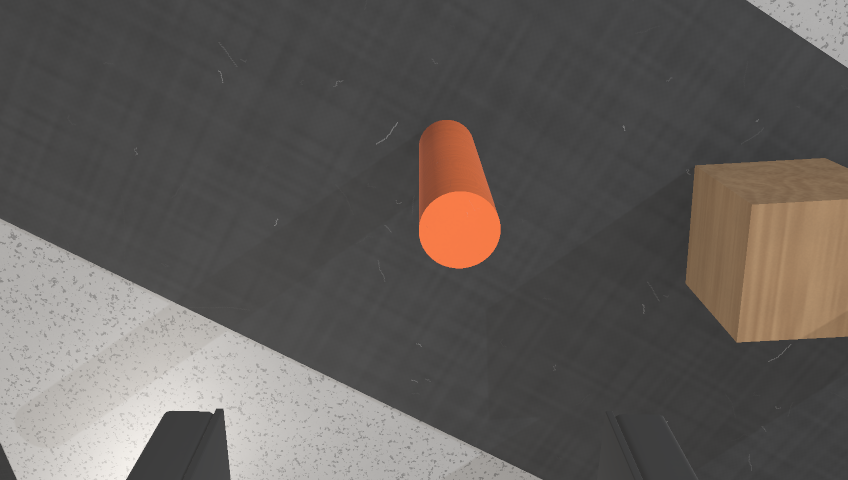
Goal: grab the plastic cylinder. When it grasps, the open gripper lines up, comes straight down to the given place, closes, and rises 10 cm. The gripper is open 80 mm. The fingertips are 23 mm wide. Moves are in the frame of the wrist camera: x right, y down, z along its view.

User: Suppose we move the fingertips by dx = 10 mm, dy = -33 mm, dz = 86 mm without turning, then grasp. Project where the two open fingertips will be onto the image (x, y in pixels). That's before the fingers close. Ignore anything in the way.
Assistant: [329, 279] and [566, 281]

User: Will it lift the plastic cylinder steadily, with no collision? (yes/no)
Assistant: no

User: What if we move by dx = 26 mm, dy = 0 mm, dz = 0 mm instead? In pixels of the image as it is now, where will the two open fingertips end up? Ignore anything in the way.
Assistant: [347, 453] and [717, 455]

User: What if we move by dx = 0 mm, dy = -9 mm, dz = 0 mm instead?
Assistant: [228, 411] and [599, 414]
